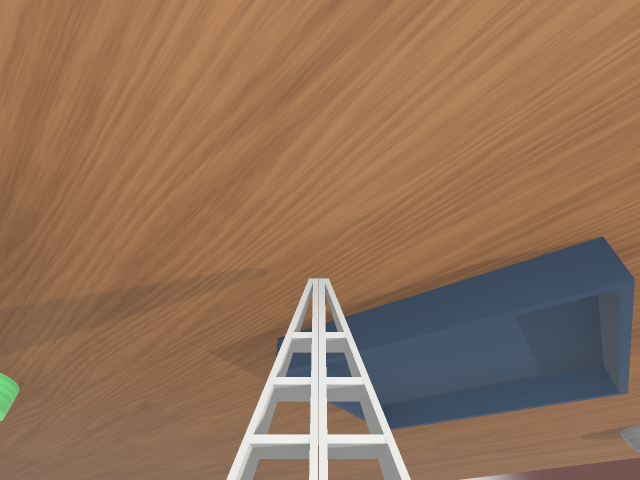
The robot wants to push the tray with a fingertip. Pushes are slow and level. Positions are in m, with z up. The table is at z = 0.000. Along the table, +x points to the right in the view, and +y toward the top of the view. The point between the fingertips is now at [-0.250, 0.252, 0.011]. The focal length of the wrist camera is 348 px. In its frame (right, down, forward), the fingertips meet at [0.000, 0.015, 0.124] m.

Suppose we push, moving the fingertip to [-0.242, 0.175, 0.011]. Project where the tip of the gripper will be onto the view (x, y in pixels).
[334, 367]

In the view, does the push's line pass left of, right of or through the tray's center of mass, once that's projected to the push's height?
Left of it

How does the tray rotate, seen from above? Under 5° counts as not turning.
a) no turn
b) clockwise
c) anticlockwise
c

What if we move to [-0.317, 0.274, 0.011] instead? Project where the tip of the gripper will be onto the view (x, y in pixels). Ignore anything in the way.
[101, 238]

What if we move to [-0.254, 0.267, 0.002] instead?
[308, 232]

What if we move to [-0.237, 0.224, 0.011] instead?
[352, 320]

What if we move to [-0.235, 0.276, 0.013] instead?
[370, 239]
